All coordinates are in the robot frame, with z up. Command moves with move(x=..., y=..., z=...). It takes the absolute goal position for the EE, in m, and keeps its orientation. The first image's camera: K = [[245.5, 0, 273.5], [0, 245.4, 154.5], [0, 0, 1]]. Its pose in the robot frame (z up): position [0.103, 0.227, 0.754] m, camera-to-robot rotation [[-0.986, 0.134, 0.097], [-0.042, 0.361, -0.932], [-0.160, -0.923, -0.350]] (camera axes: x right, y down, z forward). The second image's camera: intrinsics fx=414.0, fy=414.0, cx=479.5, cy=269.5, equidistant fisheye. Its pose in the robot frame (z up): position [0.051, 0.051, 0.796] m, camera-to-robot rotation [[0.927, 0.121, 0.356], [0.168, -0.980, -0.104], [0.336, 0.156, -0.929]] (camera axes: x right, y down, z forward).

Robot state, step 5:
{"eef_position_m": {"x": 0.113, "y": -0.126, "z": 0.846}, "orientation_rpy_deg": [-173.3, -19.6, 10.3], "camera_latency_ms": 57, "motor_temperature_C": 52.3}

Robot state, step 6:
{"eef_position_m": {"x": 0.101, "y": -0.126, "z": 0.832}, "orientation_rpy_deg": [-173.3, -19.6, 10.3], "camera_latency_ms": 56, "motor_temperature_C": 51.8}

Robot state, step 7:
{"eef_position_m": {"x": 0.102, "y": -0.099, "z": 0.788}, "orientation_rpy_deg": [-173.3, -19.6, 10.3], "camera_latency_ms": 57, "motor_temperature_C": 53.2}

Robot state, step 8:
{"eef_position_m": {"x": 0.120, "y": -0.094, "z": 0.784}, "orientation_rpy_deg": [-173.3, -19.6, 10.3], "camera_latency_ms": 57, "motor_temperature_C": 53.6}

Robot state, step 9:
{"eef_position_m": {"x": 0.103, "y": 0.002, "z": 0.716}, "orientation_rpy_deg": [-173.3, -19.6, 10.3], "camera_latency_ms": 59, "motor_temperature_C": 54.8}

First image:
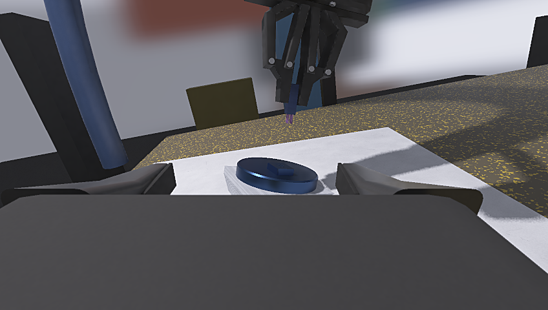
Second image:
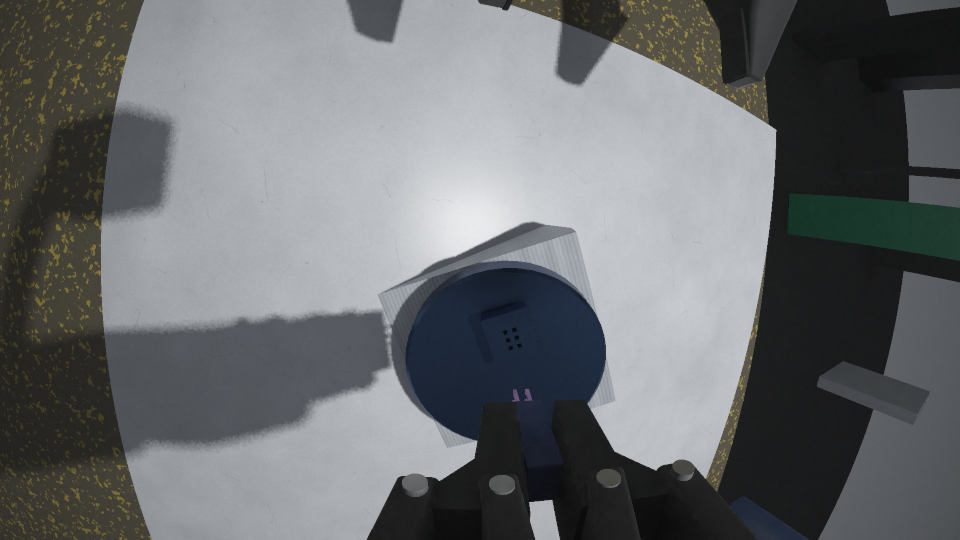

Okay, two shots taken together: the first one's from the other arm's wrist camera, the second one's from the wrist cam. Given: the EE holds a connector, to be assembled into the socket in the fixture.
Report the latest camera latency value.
59 ms

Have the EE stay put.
move(x=0.103, y=0.002, z=0.716)

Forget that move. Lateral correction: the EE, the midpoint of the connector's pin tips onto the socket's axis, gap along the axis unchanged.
move(x=0.104, y=0.002, z=0.716)
